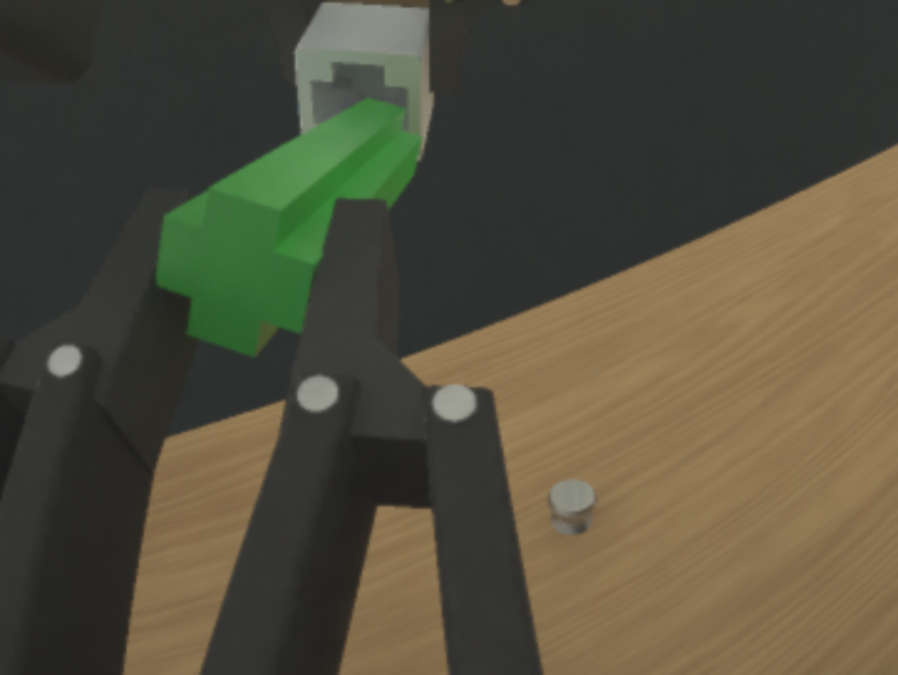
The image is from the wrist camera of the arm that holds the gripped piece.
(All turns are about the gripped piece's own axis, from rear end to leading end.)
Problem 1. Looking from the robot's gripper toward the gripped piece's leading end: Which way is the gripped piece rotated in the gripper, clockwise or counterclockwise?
clockwise
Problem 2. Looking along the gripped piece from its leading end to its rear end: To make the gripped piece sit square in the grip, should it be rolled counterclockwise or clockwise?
clockwise
